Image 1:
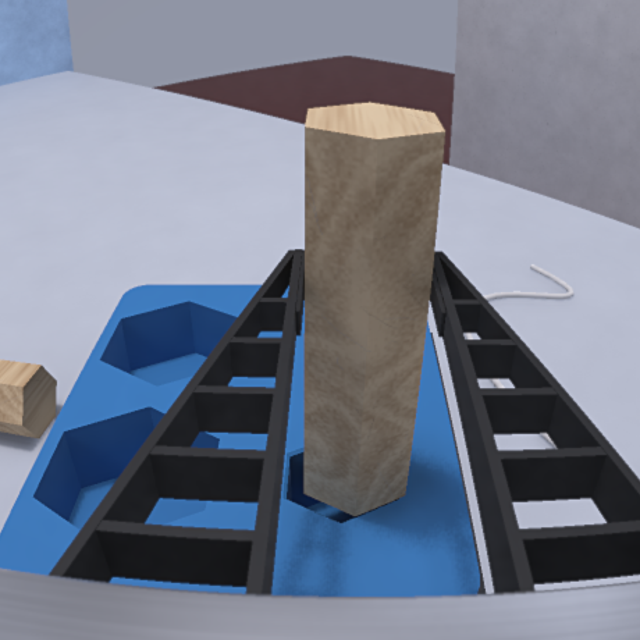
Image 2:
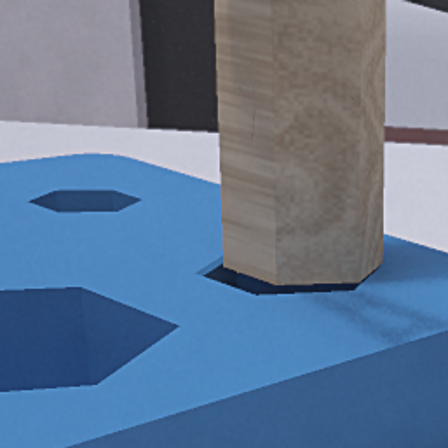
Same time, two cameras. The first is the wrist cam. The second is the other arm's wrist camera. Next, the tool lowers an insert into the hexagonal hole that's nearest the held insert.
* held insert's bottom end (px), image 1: (354, 474)
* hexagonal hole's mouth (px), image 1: (341, 475)
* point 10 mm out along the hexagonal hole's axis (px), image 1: (341, 452)
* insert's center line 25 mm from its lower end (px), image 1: (358, 413)
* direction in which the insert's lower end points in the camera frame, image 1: [-0.01, 0.87, 0.50]
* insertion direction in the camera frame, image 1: [0.01, 0.87, 0.50]
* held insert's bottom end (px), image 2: (305, 264)
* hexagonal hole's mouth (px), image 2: (290, 269)
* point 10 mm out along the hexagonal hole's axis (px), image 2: (289, 226)
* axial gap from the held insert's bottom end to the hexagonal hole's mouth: 0.4 mm
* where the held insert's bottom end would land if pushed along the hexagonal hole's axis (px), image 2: (305, 266)
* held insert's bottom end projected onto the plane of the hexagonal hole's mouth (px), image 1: (354, 475)
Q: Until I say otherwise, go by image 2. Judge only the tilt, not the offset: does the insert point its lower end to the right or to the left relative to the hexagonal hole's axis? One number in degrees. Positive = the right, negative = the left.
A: -1
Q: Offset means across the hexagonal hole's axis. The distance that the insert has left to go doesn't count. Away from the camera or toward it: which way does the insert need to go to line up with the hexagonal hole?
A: toward
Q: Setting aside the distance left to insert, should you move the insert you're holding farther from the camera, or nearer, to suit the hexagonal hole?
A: Nearer
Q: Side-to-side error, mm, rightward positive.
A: 3.2 mm
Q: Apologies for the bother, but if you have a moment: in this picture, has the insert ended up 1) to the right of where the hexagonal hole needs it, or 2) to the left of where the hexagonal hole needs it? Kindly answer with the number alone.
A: 1
